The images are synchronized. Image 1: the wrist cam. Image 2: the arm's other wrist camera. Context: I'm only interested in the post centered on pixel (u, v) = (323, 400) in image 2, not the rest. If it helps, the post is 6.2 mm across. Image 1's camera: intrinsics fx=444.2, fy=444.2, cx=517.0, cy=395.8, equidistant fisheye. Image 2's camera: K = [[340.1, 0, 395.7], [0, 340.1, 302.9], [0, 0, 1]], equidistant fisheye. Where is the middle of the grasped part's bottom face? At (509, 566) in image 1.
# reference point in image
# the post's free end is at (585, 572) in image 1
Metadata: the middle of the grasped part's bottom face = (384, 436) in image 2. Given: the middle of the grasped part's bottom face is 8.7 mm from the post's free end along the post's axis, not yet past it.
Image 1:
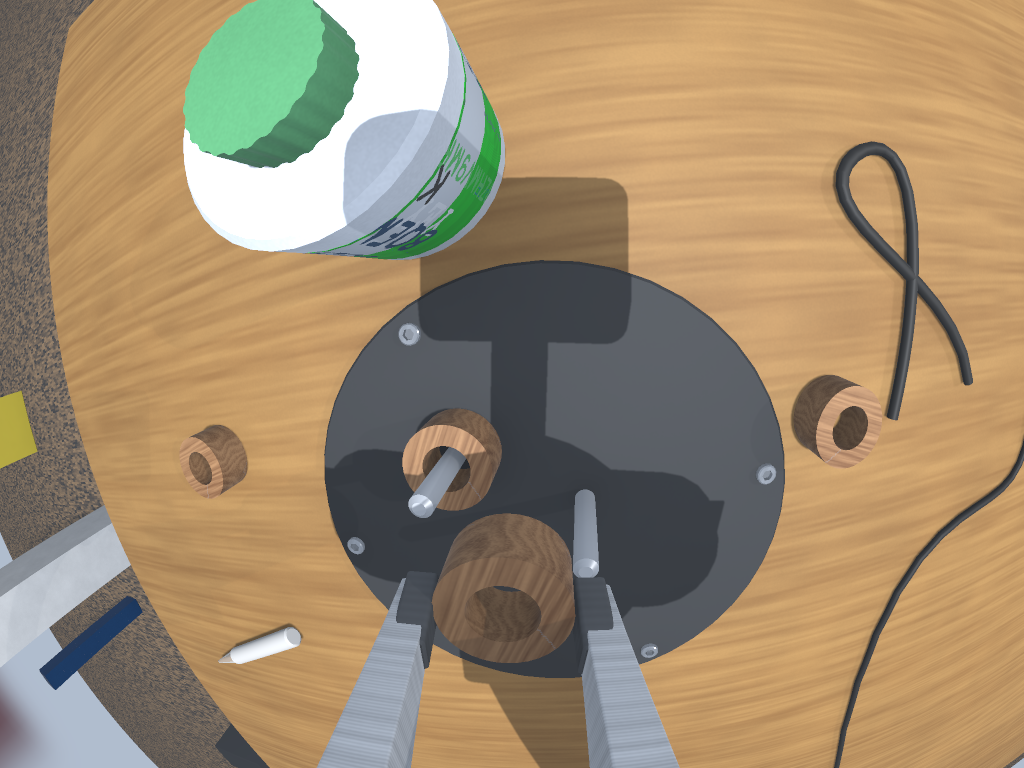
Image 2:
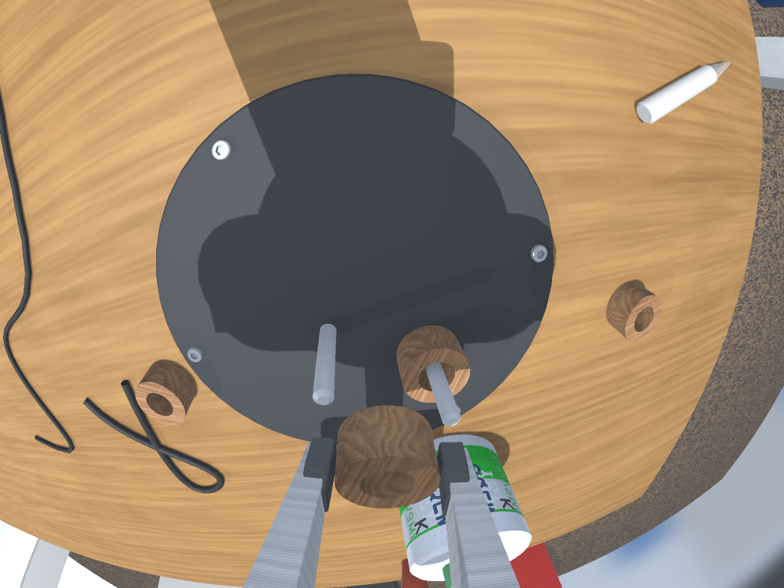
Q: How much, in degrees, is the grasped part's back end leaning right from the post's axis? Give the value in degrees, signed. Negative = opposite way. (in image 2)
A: -3

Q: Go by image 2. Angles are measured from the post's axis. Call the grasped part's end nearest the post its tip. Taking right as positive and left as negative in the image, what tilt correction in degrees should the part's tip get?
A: -3°

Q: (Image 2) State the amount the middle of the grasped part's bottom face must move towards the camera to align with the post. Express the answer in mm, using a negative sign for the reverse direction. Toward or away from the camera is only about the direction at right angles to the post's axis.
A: 6.2

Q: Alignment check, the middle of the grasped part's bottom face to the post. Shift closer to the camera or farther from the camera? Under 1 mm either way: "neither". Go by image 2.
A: Closer
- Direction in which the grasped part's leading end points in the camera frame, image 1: [0.07, -0.22, 0.97]
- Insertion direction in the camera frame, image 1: [0.13, -0.25, 0.96]
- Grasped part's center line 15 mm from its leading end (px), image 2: (387, 482)
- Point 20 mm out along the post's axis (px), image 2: (320, 457)
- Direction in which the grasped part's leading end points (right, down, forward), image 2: [-0.07, -0.48, 0.87]
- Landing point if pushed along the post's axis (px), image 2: (381, 414)
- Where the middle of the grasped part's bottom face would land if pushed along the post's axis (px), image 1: (515, 544)
